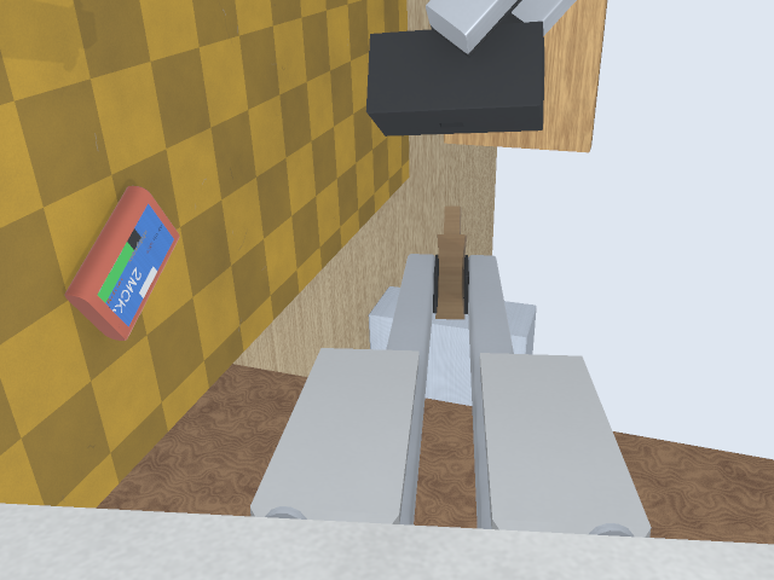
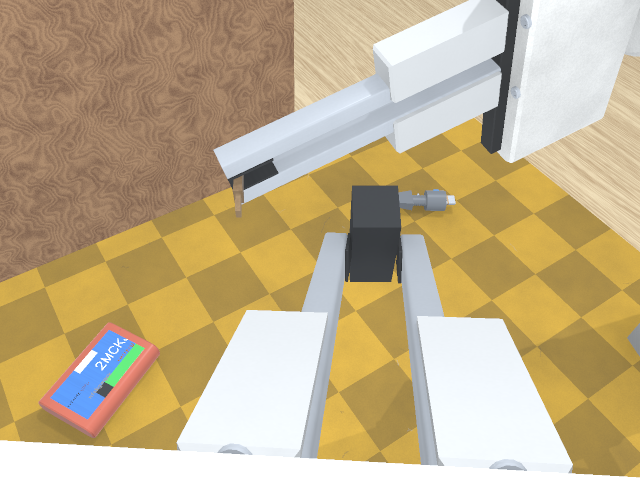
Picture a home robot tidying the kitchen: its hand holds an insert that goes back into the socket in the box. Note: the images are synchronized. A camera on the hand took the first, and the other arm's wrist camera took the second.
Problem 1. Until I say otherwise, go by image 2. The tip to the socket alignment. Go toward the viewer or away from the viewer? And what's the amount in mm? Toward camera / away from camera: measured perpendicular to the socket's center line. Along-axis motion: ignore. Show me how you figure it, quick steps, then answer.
Image 2: tip at [238, 214], socket at [366, 217]
Image 1: tip at [452, 206], socket at [451, 125]
Let g be the gap along the axis, d the offset away from image 2's camera, and s the offset to the right in image 2
s ≈ -44.3 mm
In image 2 it looks 3.4 mm out along the axis: 0.82 g - 0.57 d - 0.08 s = 3.4
In image 1 it looks 1.1 mm across the axis (right is positive): -0.97 d - 0.23 s = 1.1
Solving: g = 6.3 mm, d = 9.4 mm
Answer: Toward, 9.4 mm
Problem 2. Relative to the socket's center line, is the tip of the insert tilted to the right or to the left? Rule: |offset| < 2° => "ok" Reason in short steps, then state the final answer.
Tip at [238, 214]
10 mm back along its center line: [238, 191]
If it were straight, that would be at [240, 191]
The difference has a component of 2.0 px to the left
At about 2.78 px/mm, that's 2.0 / 2.78 = 0.7 mm
Its tail end leans asin(0.7 / 10) = 4° that way, so its tip points to the right
Answer: Right
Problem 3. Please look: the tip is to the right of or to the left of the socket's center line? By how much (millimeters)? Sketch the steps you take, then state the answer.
Tip at [238, 214], socket at [366, 217]
Gap along the axis ≈ 6.2 mm
Pushed straight in, it lands at [236, 228]
Its miss has a component of 129.7 px to the left
Scale that way ≈ 2.93 px/mm
Offset = 129.7 / 2.93 = 44.3 mm
Answer: Left, 44.3 mm
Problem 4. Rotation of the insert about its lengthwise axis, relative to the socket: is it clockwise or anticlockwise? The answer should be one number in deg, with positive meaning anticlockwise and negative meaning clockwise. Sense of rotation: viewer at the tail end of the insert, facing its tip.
2
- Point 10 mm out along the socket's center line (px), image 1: [449, 174]
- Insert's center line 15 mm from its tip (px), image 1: [451, 263]
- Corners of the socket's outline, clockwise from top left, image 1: [439, 123], [462, 122], [464, 126], [441, 127]
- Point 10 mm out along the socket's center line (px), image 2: [365, 194]
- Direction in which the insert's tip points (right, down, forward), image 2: [0.07, 0.84, -0.54]
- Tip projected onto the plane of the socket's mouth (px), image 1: [453, 183]
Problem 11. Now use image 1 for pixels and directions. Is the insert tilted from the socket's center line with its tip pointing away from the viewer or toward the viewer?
Toward
